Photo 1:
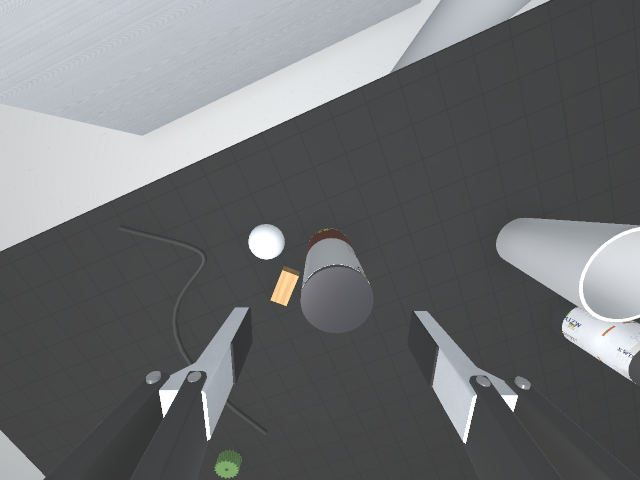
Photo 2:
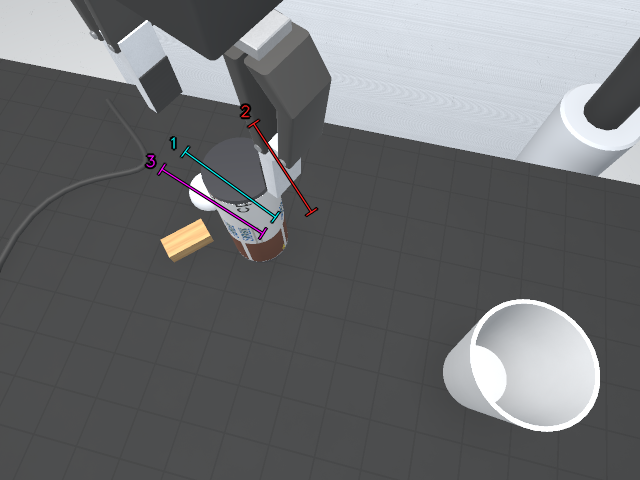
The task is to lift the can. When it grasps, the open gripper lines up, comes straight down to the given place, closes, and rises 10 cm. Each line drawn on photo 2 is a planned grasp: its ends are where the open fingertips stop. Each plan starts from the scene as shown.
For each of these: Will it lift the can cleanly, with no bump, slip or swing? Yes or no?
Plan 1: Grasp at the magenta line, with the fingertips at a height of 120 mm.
No
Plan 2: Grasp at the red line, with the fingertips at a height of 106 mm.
No
